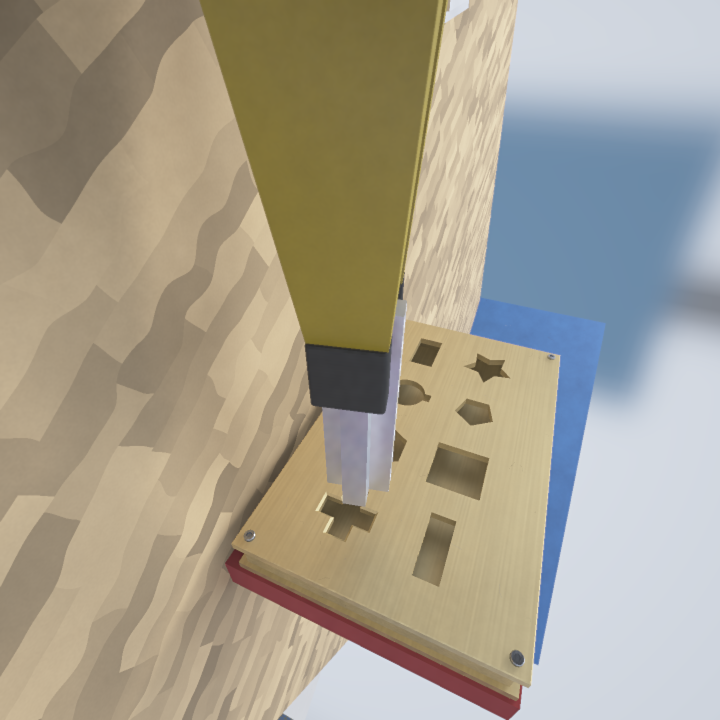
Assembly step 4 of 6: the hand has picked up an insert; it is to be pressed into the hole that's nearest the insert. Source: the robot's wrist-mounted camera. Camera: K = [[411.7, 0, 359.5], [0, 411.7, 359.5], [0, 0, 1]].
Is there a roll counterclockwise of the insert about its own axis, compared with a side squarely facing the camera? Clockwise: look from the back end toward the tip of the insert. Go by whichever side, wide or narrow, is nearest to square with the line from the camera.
No
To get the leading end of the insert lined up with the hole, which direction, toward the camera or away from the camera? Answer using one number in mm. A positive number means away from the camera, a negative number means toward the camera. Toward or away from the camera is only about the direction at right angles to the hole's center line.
3.8
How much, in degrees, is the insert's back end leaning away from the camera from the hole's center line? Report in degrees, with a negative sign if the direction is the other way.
0
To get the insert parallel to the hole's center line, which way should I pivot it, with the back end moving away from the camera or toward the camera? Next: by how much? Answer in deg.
0 deg
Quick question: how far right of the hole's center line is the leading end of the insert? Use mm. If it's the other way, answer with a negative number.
5.5
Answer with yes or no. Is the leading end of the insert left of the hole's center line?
No
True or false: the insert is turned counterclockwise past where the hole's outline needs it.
True
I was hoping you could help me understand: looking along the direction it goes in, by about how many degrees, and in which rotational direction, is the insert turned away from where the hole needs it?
13° counterclockwise
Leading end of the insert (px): [359, 478]
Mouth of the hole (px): [346, 511]
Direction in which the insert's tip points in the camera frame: [-0.01, 0.78, 0.63]
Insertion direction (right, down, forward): [0.00, 0.77, 0.63]
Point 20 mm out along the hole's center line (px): [346, 485]
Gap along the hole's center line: 30.5 mm
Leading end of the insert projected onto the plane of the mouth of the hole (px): [359, 519]
